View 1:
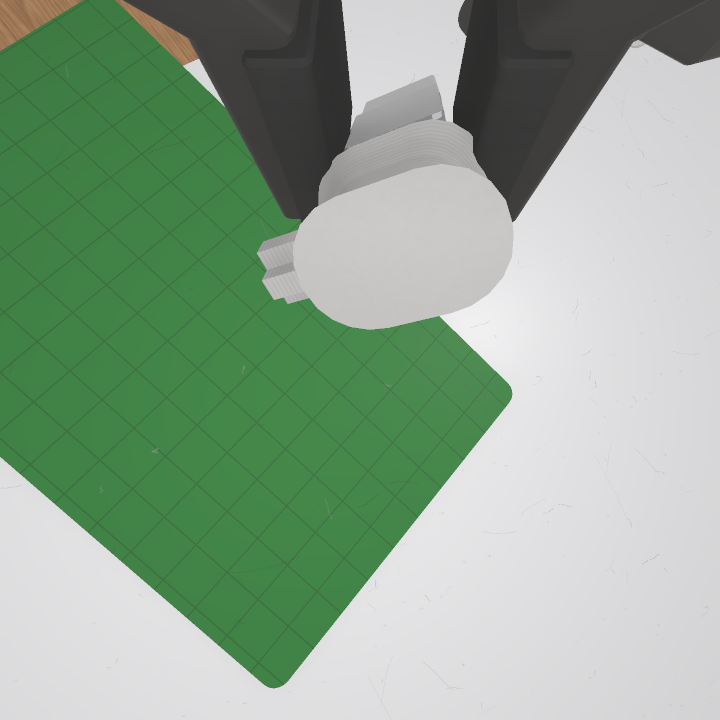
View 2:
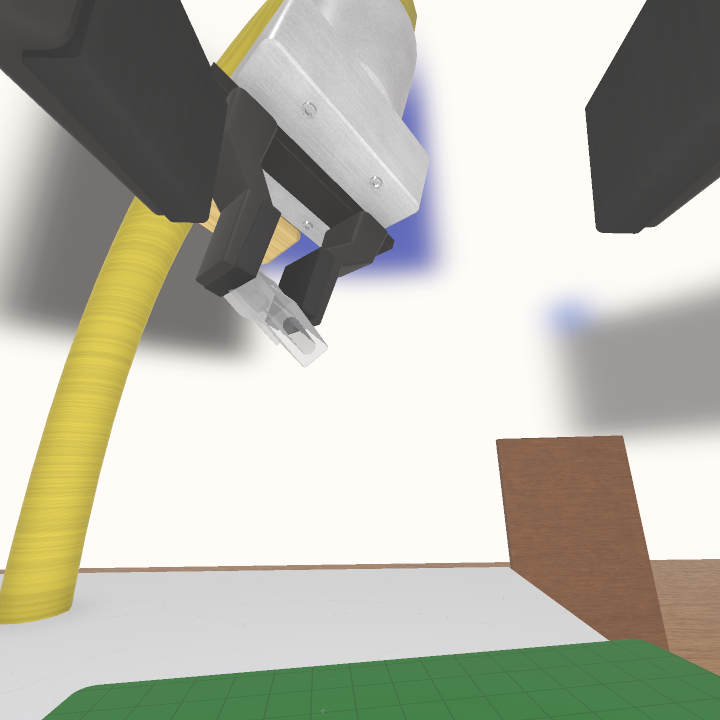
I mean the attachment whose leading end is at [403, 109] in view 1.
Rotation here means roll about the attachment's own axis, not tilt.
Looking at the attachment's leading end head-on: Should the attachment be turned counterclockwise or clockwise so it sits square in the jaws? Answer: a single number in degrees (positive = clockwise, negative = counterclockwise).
-19

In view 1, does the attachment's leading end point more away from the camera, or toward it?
Away

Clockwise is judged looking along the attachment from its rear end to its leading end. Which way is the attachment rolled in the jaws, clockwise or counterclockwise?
Counterclockwise

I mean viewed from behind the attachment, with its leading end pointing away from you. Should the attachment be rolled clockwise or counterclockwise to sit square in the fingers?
Clockwise
